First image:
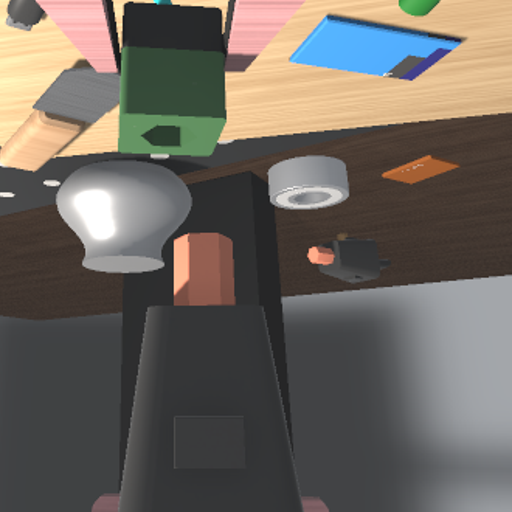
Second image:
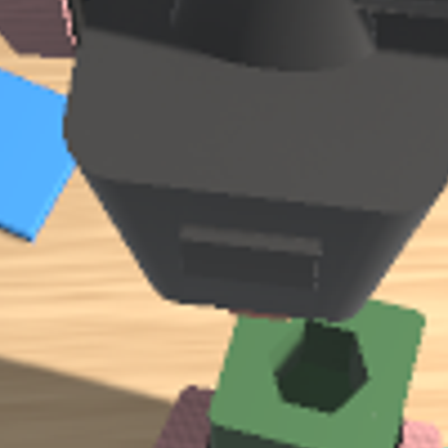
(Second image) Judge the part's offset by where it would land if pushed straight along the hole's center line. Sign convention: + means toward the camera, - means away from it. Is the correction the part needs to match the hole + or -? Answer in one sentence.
The correction is +.
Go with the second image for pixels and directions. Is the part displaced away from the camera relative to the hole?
Yes
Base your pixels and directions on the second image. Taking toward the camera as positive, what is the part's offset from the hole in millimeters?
-2 mm
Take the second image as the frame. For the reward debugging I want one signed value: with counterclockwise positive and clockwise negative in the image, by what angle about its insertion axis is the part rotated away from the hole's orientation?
8°
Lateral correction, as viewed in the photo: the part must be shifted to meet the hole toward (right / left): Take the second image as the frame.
Right
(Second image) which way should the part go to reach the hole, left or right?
right
